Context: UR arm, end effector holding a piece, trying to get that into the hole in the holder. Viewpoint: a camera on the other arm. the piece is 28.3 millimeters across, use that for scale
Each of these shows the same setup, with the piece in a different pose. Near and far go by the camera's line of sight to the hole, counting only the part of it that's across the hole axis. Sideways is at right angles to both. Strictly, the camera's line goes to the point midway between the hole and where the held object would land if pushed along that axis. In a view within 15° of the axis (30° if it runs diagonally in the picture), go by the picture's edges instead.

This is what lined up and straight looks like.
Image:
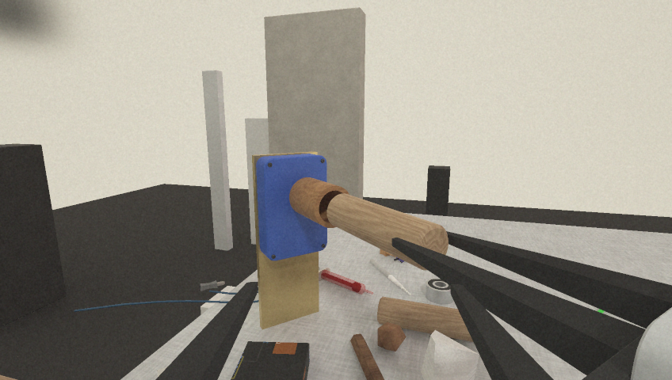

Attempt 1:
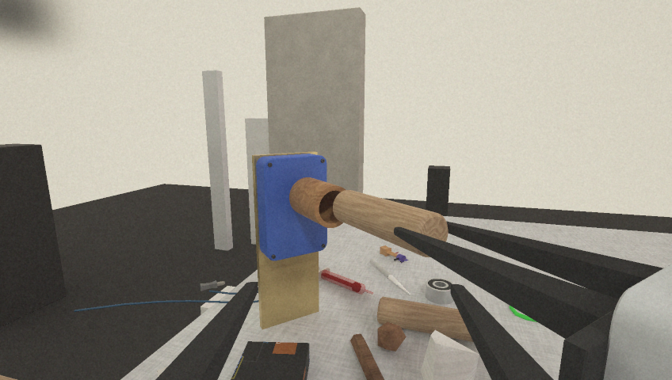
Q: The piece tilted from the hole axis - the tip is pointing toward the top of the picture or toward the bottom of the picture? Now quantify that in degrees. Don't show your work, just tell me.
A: Down, 1 degree

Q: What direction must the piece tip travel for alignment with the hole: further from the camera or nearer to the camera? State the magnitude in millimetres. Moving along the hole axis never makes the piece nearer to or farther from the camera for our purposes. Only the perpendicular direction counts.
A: Nearer, 10 mm

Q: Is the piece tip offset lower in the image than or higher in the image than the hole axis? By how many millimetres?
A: Higher, 5 mm
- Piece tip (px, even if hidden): [345, 205]
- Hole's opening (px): [333, 207]
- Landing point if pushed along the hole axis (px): [344, 205]

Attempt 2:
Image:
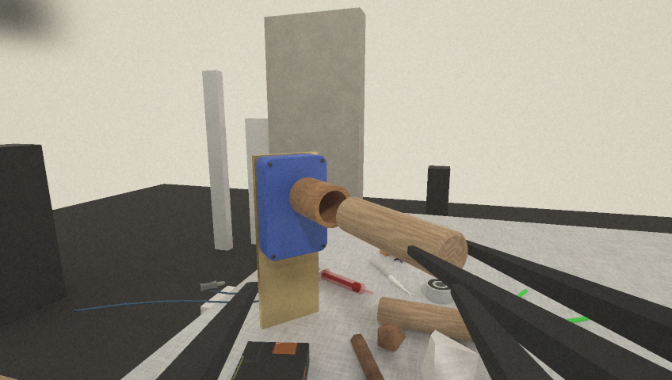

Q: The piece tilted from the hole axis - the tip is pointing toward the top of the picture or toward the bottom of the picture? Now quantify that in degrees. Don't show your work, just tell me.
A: 0 degrees

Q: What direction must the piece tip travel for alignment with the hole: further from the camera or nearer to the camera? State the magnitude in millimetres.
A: 0 mm

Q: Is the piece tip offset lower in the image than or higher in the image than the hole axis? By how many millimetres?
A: 0 mm
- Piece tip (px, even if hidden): [350, 213]
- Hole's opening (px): [333, 207]
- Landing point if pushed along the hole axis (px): [333, 207]

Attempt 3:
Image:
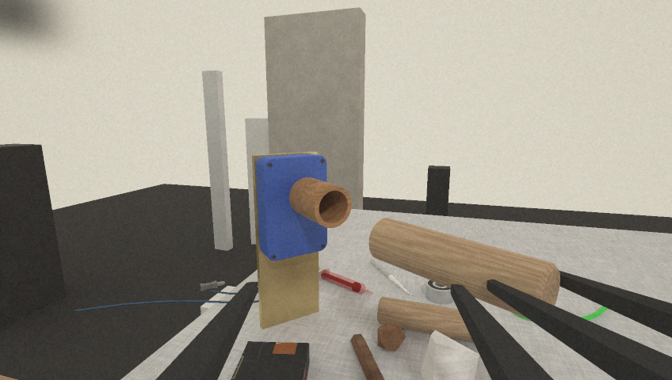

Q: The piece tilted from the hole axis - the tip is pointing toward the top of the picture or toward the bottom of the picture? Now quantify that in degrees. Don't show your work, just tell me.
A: Down, 5 degrees

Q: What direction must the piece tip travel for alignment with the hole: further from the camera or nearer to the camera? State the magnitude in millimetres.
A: Further, 3 mm

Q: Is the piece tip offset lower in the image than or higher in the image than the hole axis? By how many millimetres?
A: Lower, 7 mm
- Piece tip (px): [381, 237]
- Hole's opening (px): [333, 207]
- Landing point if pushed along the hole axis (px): [327, 213]
